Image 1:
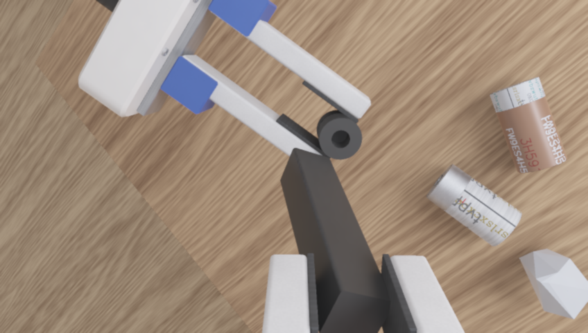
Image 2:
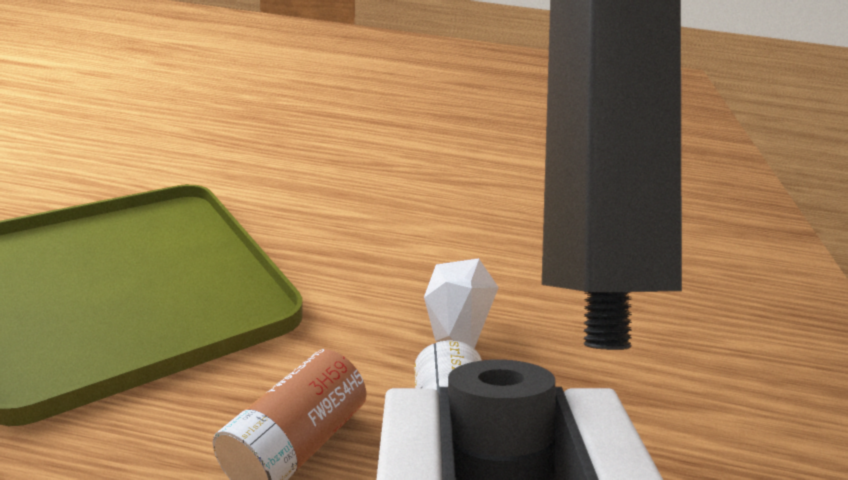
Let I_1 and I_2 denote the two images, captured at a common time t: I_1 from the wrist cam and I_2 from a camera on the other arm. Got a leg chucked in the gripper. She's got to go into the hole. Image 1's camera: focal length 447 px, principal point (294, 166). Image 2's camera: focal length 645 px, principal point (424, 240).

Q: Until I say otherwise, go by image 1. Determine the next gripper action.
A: Swing the leg's tail end 4° left and 8° towards the camera, pivoting on its tip. Shift the leg 24.3 mm right and 2.5 mm towards the camera. Then guide it straight in.
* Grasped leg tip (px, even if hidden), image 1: (301, 160)
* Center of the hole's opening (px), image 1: (340, 139)
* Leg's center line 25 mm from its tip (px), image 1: (308, 181)
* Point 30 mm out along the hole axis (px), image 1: (347, 154)
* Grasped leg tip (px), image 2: (607, 346)
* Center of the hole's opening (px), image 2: (501, 377)
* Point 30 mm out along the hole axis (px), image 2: (500, 249)
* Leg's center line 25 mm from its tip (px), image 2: (608, 226)
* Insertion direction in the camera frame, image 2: [0.02, 0.99, 0.15]
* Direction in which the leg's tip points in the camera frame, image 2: [-0.02, 1.00, -0.01]
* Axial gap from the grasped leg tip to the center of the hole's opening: 11.3 mm
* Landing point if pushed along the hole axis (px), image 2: (605, 398)
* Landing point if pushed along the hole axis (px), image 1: (301, 154)
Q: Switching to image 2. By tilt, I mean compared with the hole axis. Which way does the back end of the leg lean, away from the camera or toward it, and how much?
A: Away from the camera, 9 degrees.
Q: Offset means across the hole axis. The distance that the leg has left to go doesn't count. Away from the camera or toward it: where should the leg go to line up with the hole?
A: Away from it
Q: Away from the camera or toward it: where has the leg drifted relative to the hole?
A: Toward it
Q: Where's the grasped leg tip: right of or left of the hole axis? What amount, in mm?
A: 22.7 mm right
